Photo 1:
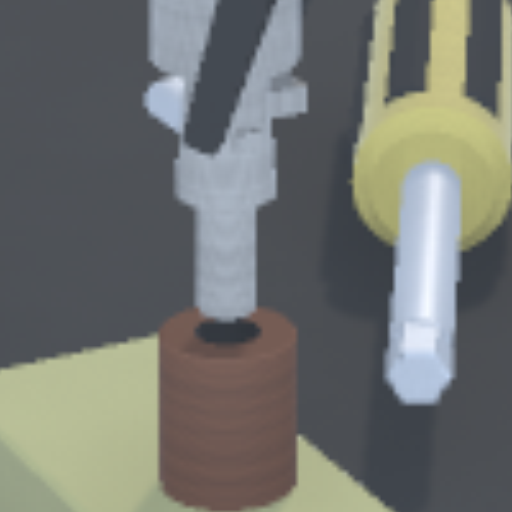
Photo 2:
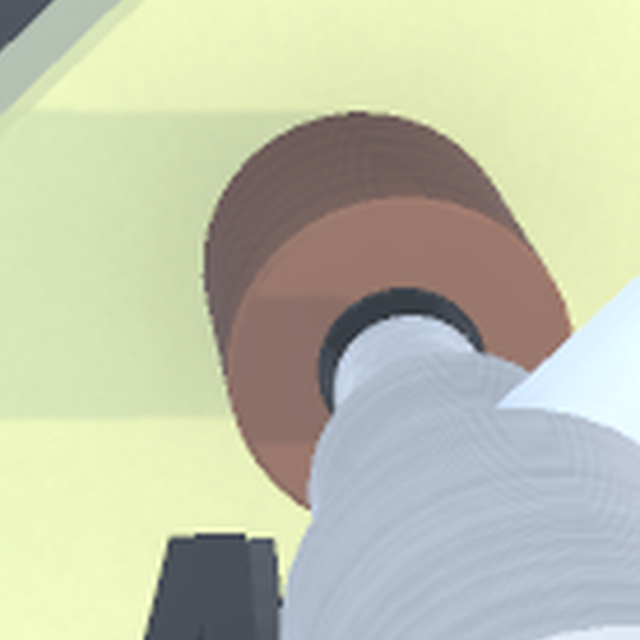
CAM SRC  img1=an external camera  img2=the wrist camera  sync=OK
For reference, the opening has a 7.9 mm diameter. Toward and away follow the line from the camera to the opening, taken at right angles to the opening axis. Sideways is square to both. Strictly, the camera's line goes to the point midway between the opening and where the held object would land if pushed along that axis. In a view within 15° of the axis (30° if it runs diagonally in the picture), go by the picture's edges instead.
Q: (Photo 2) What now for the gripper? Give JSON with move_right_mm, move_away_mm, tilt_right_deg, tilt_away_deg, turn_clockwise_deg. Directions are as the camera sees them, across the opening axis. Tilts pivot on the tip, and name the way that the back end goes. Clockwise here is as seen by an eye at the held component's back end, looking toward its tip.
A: {"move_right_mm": 0.0, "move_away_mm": 0.0, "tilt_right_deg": 0, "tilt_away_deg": 0, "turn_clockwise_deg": 0}
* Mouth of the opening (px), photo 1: (227, 331)
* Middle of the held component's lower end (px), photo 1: (227, 307)
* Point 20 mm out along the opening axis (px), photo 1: (227, 187)
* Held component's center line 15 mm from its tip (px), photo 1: (226, 200)
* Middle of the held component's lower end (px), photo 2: (409, 387)
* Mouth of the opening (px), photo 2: (402, 369)
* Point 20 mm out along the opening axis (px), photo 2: (453, 492)
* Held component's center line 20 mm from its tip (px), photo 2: (461, 514)
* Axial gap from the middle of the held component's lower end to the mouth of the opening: 0.0033 m
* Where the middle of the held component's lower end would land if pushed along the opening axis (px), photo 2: (401, 369)
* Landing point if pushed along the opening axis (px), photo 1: (227, 331)
